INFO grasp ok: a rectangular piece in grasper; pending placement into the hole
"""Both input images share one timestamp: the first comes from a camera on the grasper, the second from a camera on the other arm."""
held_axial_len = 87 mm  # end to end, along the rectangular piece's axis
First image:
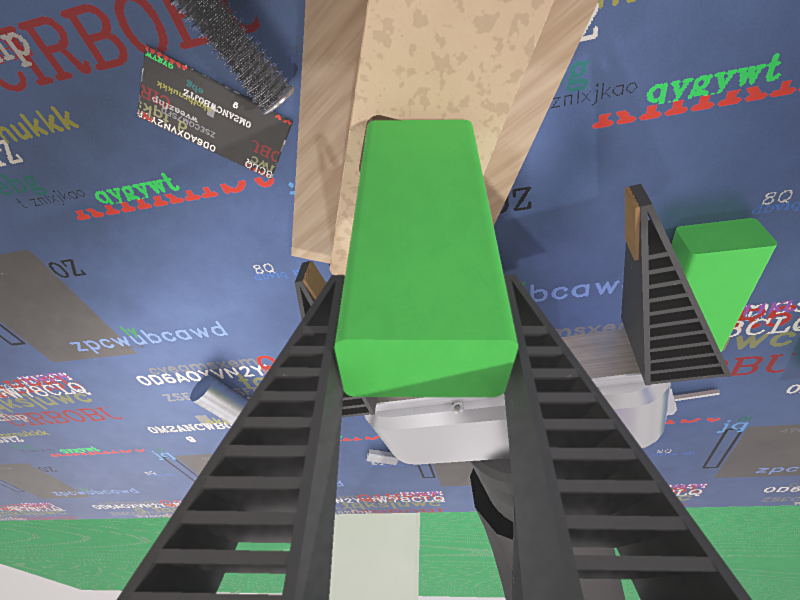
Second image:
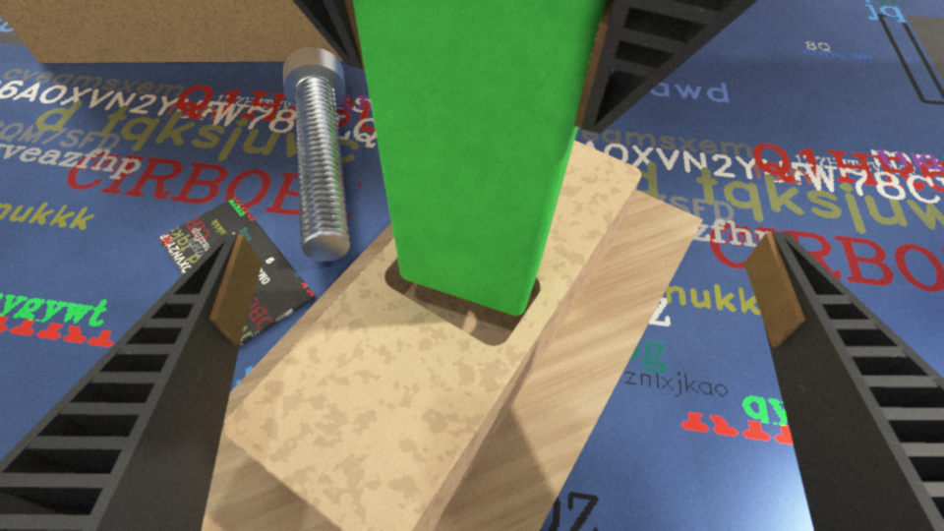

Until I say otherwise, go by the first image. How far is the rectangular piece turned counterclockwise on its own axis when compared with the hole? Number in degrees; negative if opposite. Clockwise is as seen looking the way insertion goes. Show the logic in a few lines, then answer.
Across its tip, its midline runs from (368,150) to (470,149)
Matched to the hole, that would run from (369,139) to (467,160)
So it's rolled about 14° counterclockwise
So: 14
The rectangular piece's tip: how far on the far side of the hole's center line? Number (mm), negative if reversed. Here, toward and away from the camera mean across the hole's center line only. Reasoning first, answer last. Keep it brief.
The first image: tip at (419,150), hole at (416,159)
The second image: tip at (471,265), hole at (462,281)
Let g be the gap along the axis, d the offset away from the first image's camera, and s the offset to the right in the first image
s ≈ 0.9 mm
In the first image it looks -3.0 mm out along the axis: 0.46 g + 0.89 d - 0.01 s = -3.0
In the second image it looks 4.2 mm out along the axis: 0.53 g - 0.78 d - 0.34 s = 4.2
Solving: g = 2.0 mm, d = -4.4 mm
So: -4.4
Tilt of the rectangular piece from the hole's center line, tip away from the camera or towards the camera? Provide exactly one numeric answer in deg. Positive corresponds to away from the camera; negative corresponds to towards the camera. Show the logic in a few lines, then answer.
Tip at (419,150)
50 mm back along its center line: (421,247)
If it were straight, that would be at (414,242)
The difference has a component of 4.9 px away from the camera
At about 3.08 px/mm, that's 4.9 / 3.08 = 1.6 mm
Its rear end leans asin(1.6 / 50) = 2° that way, so its tip points towards the camera
So: -2
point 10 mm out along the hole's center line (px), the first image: (415,174)
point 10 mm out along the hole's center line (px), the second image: (461,259)
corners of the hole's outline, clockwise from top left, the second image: (430,220), (546,282), (498,352), (377,279)
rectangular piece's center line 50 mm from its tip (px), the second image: (479,124)
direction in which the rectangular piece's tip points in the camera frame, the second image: [-0.03, 0.52, 0.85]
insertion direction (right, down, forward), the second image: [-0.01, 0.56, 0.83]
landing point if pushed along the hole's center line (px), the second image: (471,269)
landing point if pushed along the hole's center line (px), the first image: (419,147)
